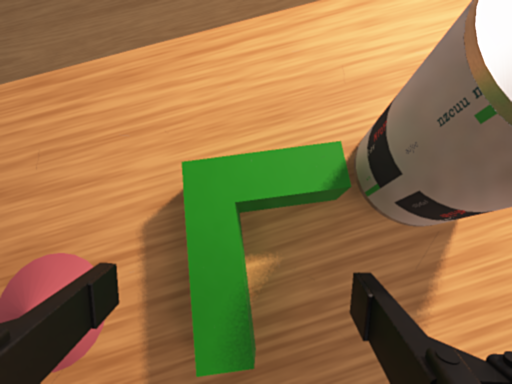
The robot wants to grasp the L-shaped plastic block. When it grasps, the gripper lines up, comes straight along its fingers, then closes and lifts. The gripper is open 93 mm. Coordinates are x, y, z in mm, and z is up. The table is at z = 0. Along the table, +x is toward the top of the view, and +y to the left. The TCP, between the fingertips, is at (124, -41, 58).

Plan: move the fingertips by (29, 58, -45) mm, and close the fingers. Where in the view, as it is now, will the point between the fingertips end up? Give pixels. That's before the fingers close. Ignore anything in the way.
(141, 229)

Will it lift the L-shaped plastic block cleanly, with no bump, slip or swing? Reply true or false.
false

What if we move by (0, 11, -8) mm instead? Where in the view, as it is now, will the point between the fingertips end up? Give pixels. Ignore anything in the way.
(208, 286)

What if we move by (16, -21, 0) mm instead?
(284, 247)

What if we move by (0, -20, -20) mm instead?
(279, 284)

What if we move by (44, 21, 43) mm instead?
(149, 140)
